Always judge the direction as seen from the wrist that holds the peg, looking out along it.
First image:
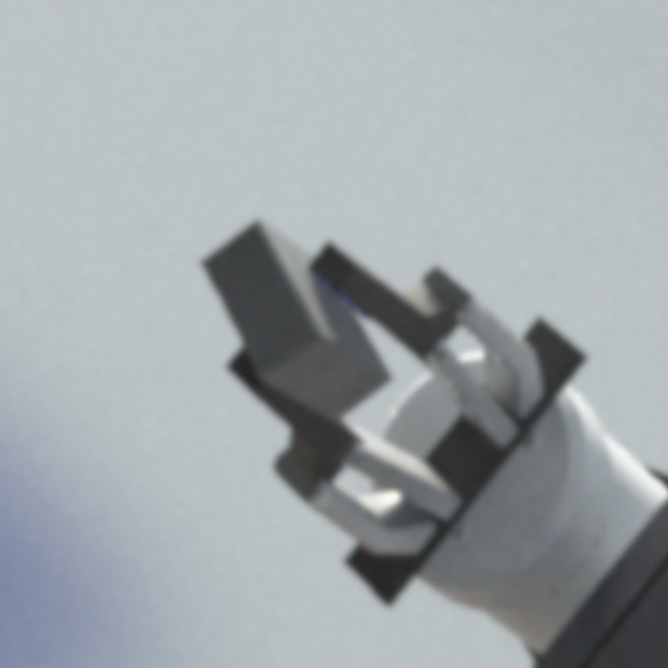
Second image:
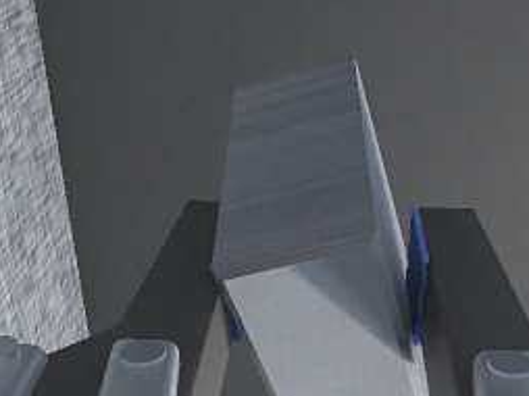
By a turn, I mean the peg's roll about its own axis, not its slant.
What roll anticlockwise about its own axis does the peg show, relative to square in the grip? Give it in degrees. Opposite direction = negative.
17

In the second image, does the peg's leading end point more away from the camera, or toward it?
Away

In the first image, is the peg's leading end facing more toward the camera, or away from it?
Toward
